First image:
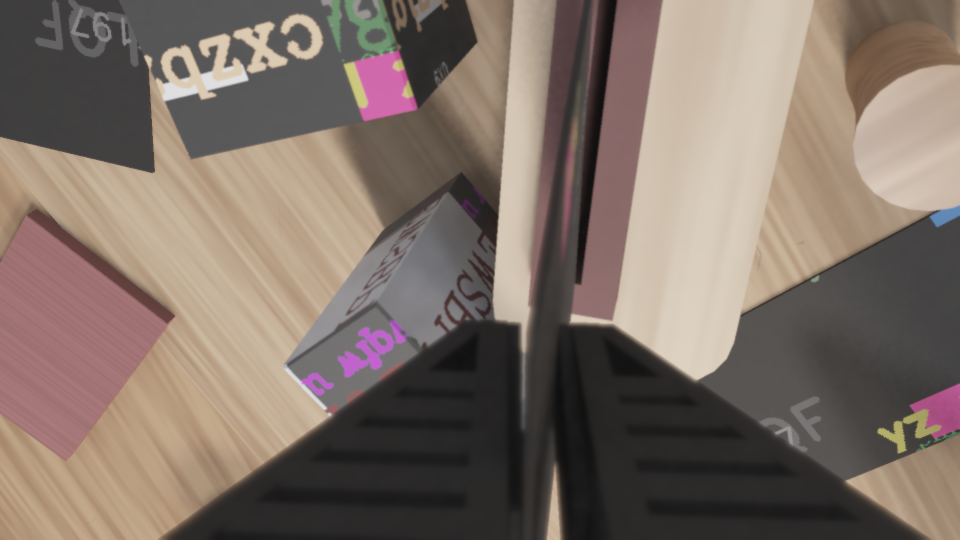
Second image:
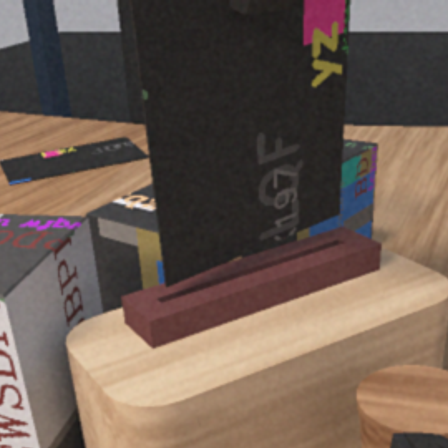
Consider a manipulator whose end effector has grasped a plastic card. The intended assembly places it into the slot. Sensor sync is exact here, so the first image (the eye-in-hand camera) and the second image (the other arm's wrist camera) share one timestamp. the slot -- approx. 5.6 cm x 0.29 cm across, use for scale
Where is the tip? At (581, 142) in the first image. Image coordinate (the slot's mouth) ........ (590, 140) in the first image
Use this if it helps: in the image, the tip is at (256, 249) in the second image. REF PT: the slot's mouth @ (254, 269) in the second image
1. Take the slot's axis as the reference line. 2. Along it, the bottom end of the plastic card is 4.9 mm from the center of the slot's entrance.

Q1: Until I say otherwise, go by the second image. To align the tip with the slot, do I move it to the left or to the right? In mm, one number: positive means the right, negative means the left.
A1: -0.5
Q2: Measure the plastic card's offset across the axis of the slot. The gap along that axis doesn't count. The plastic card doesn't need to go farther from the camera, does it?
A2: No, it doesn't.
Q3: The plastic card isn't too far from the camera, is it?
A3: Yes, it is.
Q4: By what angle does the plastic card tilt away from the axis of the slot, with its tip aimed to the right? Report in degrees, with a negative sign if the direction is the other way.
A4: 0.3
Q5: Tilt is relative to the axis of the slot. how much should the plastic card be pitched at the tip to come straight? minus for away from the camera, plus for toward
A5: +6.6°
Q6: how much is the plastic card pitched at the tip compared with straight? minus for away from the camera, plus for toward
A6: -6.6°
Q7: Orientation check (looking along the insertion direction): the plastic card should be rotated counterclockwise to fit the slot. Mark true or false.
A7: False
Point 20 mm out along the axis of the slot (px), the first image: (573, 188)
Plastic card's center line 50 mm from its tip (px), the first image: (557, 329)
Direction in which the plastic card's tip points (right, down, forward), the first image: [0.15, -0.55, 0.82]
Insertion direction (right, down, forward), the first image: [0.24, -0.48, 0.85]
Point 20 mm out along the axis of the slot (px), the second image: (252, 194)
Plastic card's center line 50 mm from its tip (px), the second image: (249, 42)
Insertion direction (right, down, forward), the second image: [0.11, 0.83, 0.55]
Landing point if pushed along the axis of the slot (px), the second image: (256, 266)
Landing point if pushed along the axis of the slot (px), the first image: (585, 132)
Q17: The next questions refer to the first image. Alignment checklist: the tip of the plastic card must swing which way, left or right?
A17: right
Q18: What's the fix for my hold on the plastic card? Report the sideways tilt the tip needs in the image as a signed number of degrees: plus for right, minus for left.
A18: 6.1°
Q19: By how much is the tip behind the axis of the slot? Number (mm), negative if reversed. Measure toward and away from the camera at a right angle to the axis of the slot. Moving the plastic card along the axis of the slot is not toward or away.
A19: -1.0
